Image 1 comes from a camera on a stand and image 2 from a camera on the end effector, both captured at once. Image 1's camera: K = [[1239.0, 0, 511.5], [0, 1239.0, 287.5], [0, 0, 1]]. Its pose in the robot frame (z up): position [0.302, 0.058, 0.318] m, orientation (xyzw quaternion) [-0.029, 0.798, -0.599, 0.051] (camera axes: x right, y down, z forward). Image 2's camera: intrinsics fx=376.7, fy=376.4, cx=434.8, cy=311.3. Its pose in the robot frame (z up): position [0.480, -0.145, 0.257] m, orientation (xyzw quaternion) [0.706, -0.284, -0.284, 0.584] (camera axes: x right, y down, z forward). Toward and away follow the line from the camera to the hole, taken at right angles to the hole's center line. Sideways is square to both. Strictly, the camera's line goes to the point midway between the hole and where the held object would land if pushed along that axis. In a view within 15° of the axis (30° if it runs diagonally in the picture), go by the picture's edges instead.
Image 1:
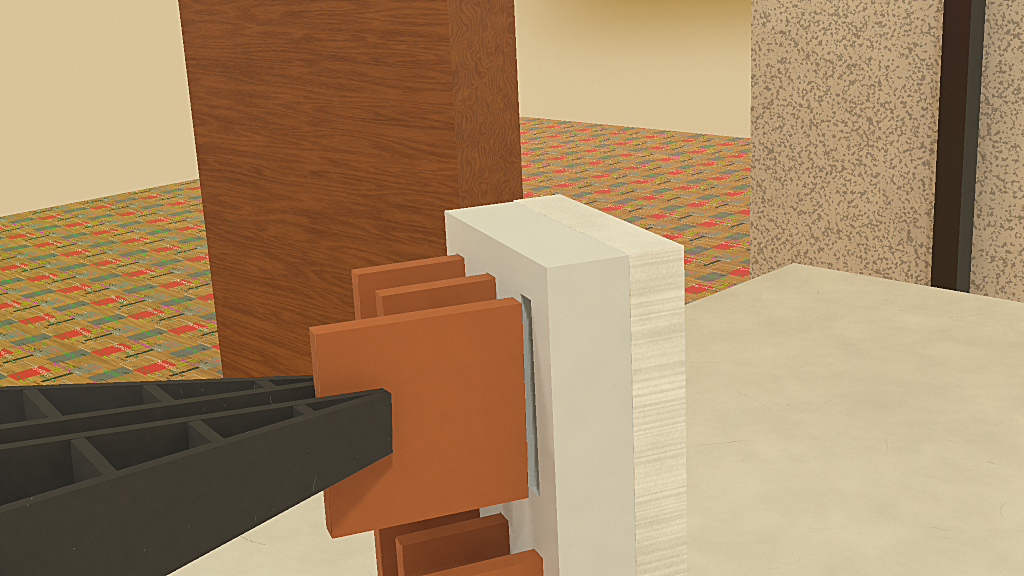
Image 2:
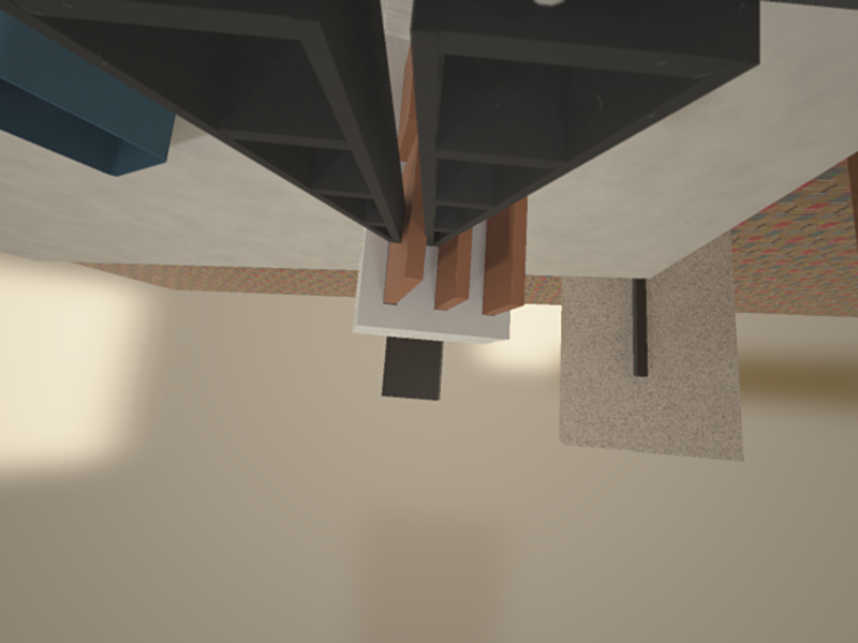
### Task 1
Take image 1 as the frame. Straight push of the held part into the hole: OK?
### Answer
Yes. It's lined up and straight, so slide it straight in.
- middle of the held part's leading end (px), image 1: (521, 398)
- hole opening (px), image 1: (530, 397)
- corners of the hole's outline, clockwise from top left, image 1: (520, 293), (530, 300), (539, 497), (529, 487)
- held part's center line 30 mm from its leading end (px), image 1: (412, 418)
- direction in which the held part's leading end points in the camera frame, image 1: [0.93, -0.14, 0.34]
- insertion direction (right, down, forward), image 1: [0.92, -0.15, 0.35]
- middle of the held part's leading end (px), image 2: (395, 246)
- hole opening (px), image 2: (395, 248)
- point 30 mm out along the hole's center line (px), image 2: (405, 226)
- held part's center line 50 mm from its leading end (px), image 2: (419, 205)
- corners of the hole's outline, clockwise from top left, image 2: (392, 193), (406, 196), (397, 305), (382, 304)
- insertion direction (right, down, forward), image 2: [-0.25, 0.14, 0.96]
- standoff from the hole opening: 3 mm
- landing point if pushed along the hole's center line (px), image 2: (395, 248)
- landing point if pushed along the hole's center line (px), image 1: (530, 397)

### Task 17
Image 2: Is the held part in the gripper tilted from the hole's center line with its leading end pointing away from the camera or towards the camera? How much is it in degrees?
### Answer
0°

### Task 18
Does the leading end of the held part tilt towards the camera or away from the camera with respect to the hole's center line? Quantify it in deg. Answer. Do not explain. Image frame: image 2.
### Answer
0°
